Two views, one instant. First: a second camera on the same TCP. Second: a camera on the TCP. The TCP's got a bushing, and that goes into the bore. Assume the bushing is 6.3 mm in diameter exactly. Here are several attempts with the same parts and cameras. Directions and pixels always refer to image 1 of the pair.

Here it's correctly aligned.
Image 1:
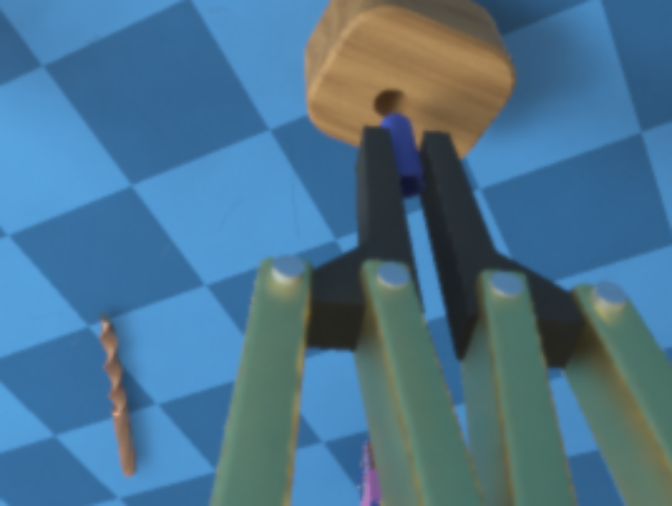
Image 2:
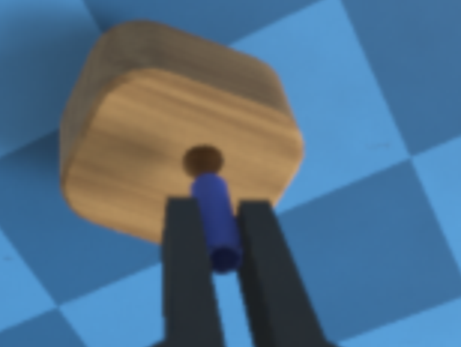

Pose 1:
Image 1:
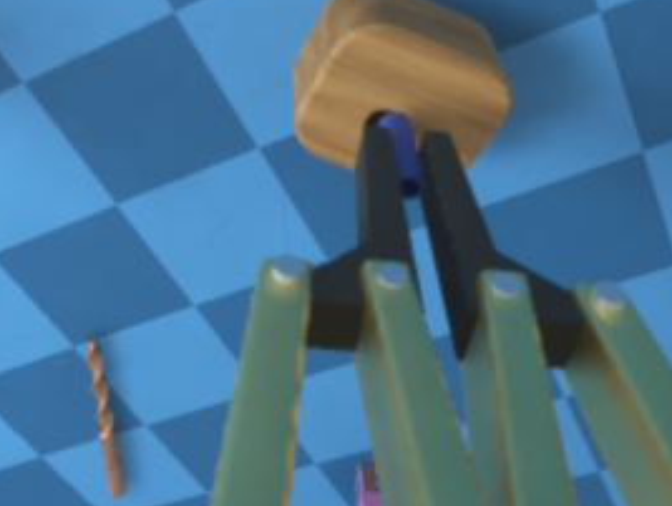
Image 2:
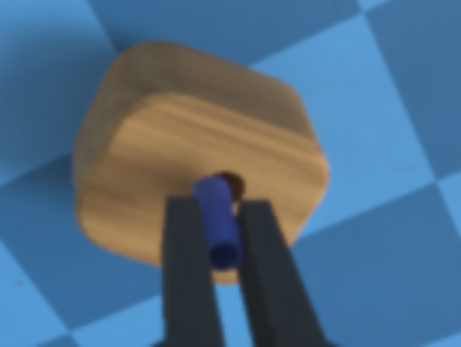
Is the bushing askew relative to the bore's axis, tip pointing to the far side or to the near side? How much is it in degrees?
near side, 4 deg
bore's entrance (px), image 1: (382, 124)
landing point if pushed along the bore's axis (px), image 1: (394, 123)

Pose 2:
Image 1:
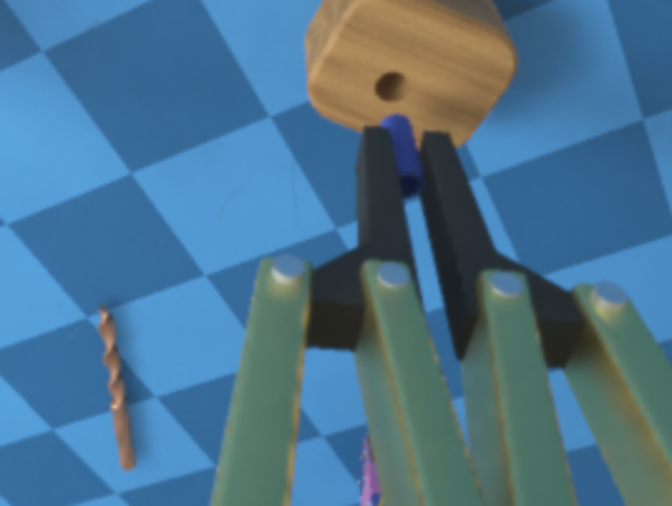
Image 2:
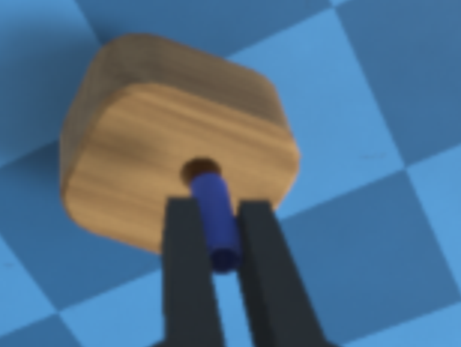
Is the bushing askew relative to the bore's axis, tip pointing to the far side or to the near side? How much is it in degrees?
0 deg
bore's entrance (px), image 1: (392, 87)
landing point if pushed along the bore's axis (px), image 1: (390, 101)

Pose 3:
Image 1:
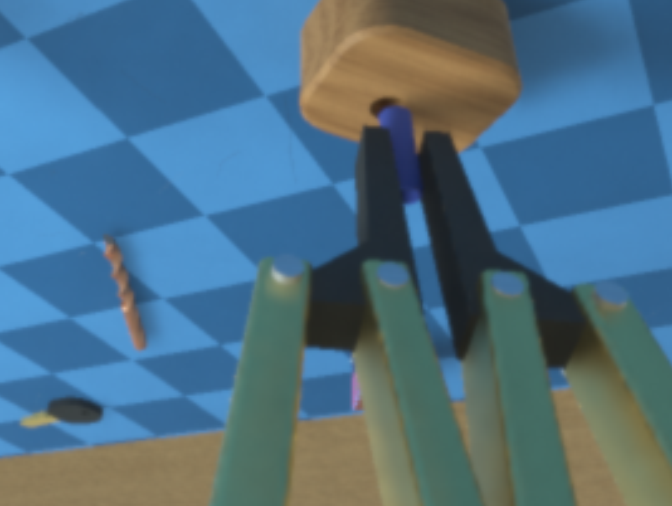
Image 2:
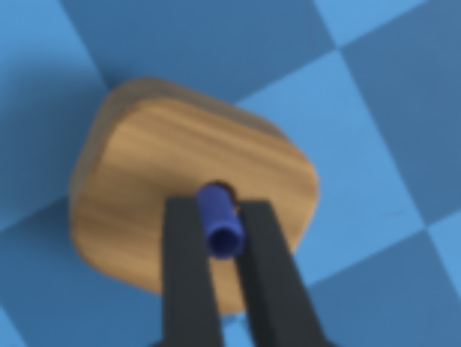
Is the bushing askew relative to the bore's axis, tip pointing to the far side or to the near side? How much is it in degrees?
near side, 1 deg
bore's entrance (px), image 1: (387, 108)
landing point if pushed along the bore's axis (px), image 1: (394, 109)

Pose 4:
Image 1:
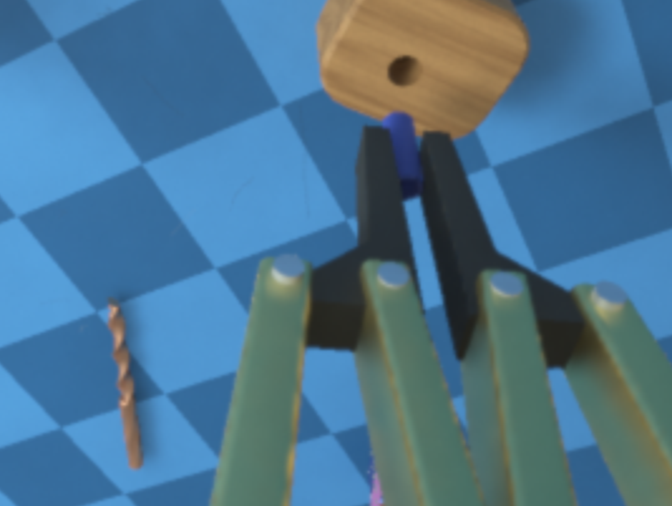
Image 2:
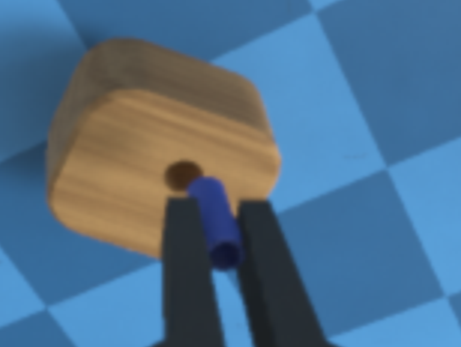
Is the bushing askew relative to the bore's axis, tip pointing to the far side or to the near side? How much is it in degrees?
near side, 5 deg
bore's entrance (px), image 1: (404, 71)
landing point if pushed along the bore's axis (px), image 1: (390, 93)
